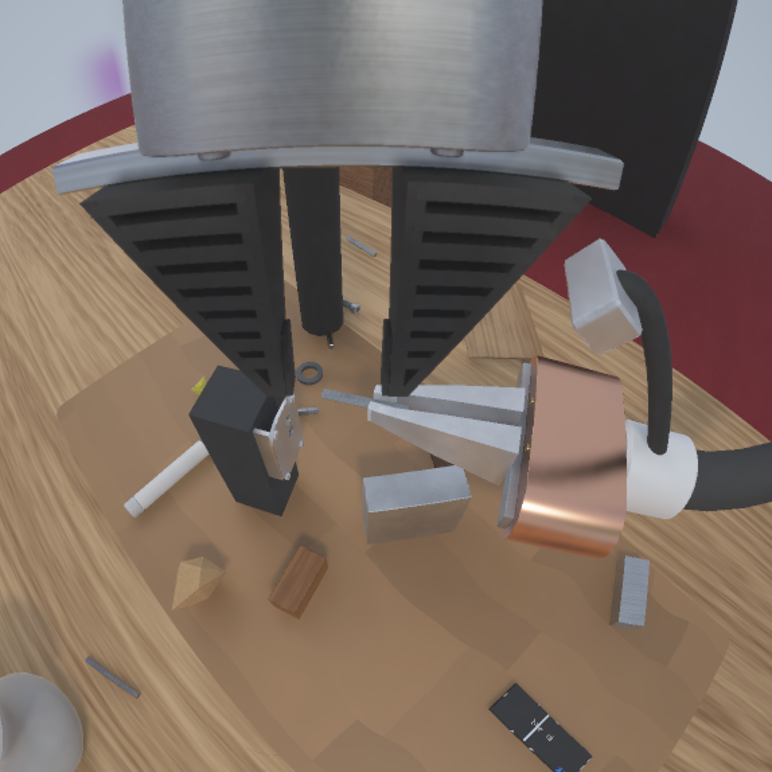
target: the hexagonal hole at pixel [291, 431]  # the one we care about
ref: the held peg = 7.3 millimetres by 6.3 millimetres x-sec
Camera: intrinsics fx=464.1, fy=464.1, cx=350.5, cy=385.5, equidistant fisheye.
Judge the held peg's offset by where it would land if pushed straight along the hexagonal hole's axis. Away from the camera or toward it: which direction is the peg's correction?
Away from the camera.
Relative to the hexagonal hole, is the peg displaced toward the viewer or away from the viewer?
Toward the viewer
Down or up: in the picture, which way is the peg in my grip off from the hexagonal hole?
up
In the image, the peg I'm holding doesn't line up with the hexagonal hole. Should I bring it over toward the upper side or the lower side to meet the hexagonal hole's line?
lower
